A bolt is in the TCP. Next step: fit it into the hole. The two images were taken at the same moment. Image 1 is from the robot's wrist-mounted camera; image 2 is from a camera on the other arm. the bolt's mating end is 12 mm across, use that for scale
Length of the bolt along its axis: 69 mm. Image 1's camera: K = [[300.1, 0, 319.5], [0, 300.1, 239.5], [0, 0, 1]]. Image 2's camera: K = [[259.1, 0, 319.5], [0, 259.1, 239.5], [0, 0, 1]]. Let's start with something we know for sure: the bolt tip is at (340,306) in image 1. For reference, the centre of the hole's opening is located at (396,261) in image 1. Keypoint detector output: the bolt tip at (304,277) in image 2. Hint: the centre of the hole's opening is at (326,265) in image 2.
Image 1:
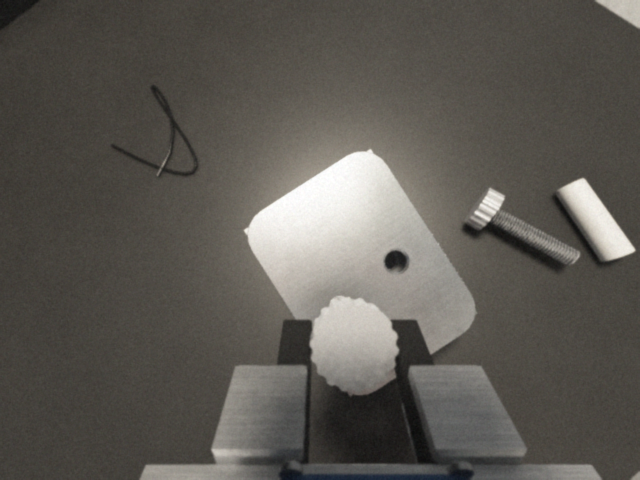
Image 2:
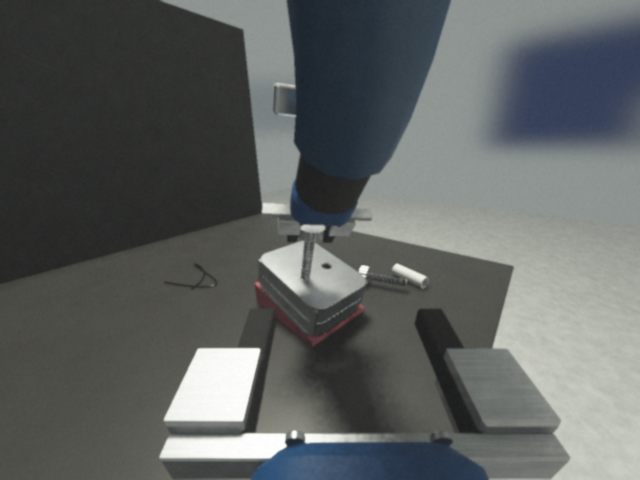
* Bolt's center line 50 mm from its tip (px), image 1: (348,331)
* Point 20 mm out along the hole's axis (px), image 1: (406,263)
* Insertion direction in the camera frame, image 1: [0.00, 0.03, 1.00]
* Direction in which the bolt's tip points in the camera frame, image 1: [0.00, 0.03, 1.00]
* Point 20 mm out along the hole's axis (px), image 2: (328,252)
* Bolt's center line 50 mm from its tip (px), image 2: (309,241)
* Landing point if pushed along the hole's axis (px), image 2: (304,278)
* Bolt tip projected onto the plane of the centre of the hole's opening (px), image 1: (339,306)

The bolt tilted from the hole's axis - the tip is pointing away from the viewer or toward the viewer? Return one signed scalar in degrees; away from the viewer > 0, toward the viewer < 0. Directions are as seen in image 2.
0

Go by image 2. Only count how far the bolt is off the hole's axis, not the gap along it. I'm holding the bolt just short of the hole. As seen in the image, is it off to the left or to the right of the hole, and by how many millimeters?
To the left, 24.1 mm

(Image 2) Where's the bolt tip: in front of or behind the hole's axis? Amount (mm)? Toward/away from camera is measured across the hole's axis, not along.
In front, 31.9 mm

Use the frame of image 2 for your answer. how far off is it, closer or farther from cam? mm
closer, 31.9 mm
